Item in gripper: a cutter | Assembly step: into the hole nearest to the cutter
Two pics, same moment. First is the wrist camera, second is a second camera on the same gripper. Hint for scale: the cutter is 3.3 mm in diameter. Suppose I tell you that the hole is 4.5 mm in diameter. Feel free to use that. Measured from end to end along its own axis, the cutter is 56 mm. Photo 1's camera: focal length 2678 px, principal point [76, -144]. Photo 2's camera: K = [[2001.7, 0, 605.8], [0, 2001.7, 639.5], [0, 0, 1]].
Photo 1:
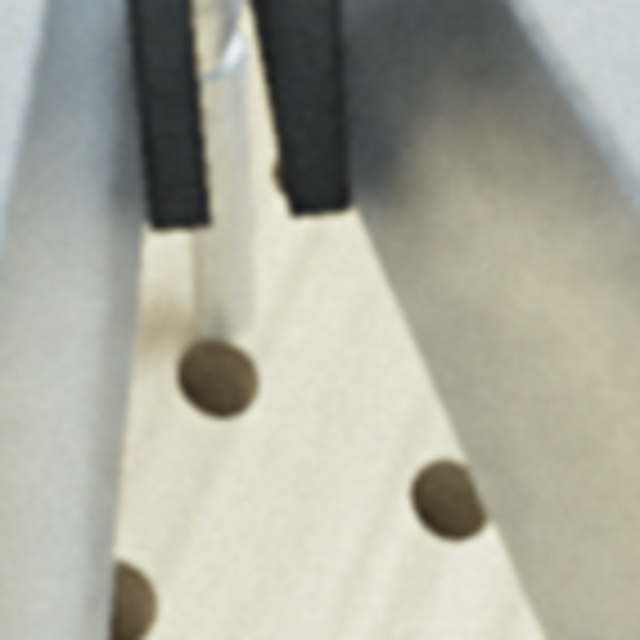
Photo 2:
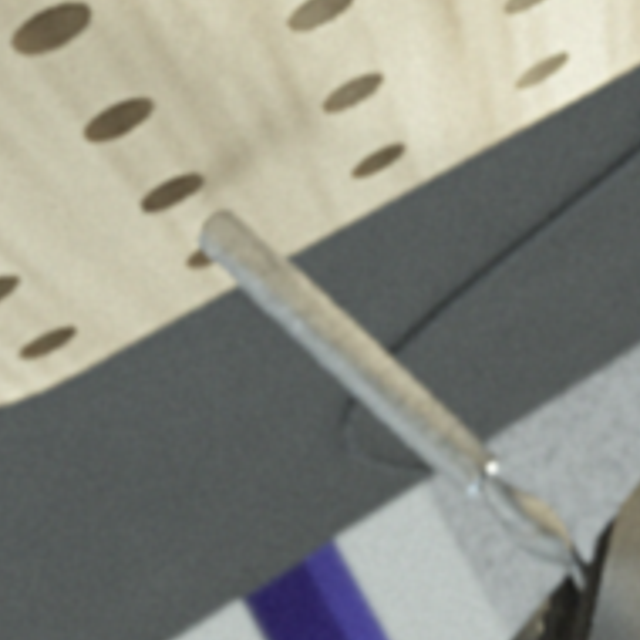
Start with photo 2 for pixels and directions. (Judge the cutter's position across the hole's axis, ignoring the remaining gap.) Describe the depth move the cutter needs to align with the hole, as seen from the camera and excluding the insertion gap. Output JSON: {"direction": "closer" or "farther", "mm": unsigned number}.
{"direction": "closer", "mm": 2.2}

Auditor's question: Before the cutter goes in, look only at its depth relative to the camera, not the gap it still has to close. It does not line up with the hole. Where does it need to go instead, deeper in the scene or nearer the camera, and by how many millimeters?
Nearer the camera, 2.2 mm

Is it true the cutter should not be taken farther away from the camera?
Yes

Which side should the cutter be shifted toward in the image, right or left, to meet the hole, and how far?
Left, 1.3 mm

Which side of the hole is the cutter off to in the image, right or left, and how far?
Right, 1.3 mm

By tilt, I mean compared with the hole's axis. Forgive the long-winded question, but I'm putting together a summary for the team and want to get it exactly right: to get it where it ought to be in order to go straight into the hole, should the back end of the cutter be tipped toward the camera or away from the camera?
Away

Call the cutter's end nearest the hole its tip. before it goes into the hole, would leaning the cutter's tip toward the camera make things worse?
no

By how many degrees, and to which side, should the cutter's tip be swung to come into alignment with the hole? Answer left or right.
17 degrees, right

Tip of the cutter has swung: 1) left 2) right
1
